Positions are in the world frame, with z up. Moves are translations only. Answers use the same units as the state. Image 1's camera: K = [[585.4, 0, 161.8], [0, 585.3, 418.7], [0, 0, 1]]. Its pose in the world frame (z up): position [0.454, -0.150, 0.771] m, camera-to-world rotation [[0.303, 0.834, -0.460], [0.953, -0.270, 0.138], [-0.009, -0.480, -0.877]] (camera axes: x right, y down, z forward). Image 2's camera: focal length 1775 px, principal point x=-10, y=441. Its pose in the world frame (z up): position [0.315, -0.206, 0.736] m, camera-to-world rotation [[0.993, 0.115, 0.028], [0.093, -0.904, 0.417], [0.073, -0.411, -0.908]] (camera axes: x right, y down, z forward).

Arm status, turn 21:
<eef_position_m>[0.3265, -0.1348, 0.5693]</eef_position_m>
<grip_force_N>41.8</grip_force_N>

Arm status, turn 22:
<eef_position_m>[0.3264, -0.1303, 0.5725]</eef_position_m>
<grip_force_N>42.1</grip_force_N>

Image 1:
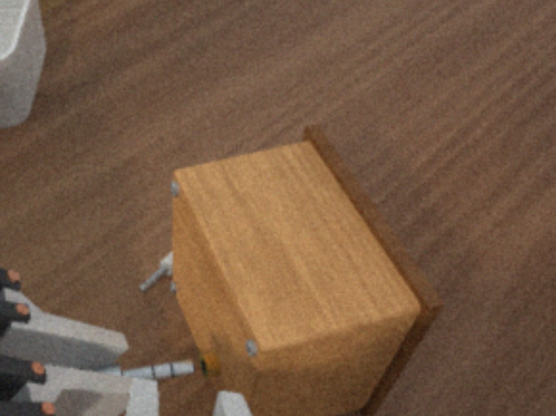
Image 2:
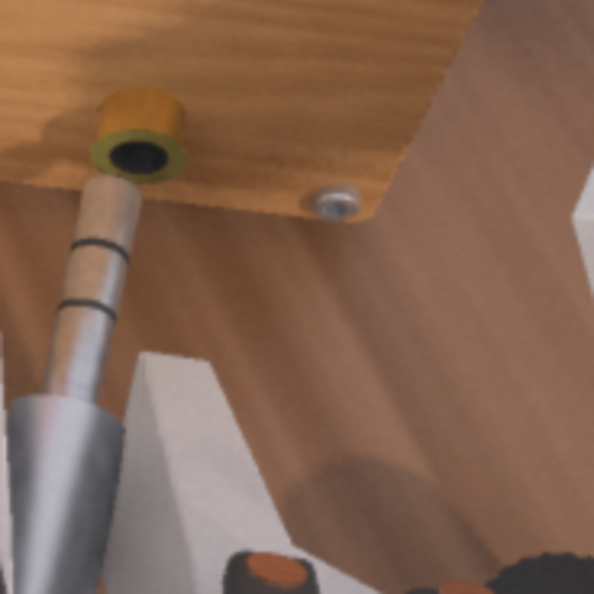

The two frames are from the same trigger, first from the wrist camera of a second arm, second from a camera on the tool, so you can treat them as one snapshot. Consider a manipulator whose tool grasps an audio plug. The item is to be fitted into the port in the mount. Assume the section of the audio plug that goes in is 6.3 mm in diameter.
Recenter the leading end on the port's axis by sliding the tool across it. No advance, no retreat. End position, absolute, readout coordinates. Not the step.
[0.3287, -0.1303, 0.5740]
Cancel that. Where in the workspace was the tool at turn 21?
[0.3265, -0.1348, 0.5693]
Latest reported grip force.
42.1 N
